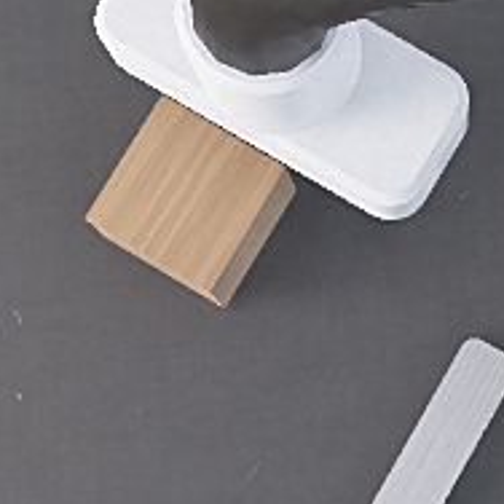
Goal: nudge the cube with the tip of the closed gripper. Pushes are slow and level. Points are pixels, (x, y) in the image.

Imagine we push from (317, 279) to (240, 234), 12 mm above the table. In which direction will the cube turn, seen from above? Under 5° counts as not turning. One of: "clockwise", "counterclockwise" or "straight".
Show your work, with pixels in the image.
In the image, it goes mostly left.
The center of mass is at (194, 203). Projected to the push's height, it's at (198, 209).
The push's line passes through the center of mass.
Pushing left, through the center of mass, slides it with almost no turn.
Answer: straight
